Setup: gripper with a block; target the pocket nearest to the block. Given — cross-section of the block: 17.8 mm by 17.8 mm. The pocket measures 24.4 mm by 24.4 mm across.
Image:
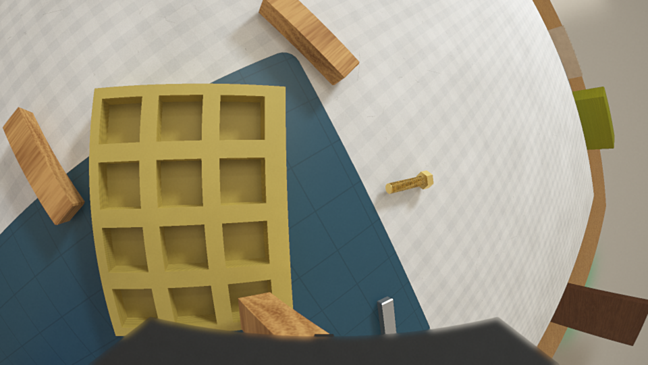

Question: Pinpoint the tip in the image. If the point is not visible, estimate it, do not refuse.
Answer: (254, 309)

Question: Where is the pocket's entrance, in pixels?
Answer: (251, 301)

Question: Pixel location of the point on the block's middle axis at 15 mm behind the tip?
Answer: (267, 321)

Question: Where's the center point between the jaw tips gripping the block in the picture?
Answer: (323, 363)

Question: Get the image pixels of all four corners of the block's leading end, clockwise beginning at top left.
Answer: (239, 298), (267, 293), (269, 319), (242, 326)

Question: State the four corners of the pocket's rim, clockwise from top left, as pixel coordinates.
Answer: (227, 284), (271, 279), (274, 317), (233, 322)

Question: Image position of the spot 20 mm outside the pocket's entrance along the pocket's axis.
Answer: (258, 317)

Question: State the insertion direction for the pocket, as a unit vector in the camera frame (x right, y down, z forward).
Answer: [-0.39, -0.01, 0.92]

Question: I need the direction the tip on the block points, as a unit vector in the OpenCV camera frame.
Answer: [-0.60, 0.00, 0.80]

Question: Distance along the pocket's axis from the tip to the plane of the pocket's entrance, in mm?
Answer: 12.8 mm

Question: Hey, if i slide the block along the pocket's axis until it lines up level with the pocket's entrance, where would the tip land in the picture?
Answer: (251, 300)

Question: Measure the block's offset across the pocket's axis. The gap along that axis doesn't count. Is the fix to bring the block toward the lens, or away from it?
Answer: Away from the lens, 1.1 mm.

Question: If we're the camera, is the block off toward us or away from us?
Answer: toward us

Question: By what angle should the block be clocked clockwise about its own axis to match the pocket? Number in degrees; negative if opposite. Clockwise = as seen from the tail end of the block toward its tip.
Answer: -2

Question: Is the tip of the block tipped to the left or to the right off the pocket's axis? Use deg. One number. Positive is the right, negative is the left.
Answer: -13
